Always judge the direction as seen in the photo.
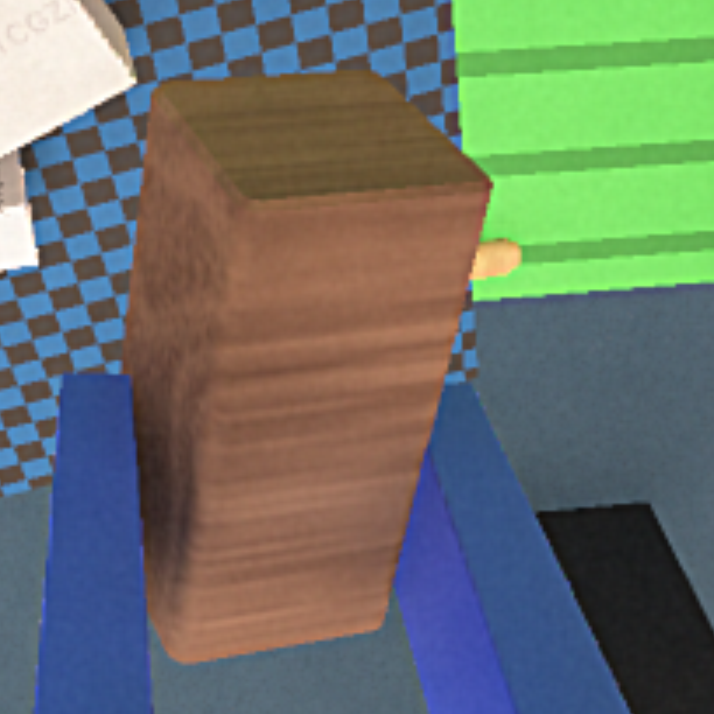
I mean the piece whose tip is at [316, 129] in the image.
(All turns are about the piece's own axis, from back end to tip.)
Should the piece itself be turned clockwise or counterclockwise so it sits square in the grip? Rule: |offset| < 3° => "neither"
Clockwise
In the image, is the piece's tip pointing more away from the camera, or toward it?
Toward
